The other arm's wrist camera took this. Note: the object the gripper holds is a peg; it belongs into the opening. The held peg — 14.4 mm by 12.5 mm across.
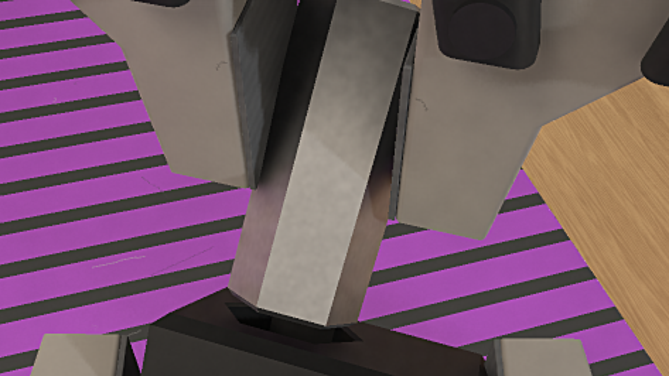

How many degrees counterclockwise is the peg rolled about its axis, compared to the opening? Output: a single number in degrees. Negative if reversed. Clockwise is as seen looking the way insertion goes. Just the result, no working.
12
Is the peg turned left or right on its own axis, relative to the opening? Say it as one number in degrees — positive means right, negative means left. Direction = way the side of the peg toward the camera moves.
12
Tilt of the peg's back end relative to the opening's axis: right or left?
Right
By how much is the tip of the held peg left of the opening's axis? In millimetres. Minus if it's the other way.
0.5
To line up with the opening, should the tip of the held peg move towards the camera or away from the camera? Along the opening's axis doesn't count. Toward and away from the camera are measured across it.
Away
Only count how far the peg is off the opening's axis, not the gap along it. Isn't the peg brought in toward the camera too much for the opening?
Yes
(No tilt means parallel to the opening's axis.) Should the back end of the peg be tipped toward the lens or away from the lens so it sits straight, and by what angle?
Toward the lens, 2°
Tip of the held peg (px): [291, 310]
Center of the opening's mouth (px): [292, 321]
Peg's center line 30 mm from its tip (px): [372, 16]
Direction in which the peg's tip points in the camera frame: [-0.26, 0.92, 0.29]
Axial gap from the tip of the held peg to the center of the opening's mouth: 1.8 mm
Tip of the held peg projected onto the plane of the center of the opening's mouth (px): [287, 326]
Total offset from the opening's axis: 2.8 mm
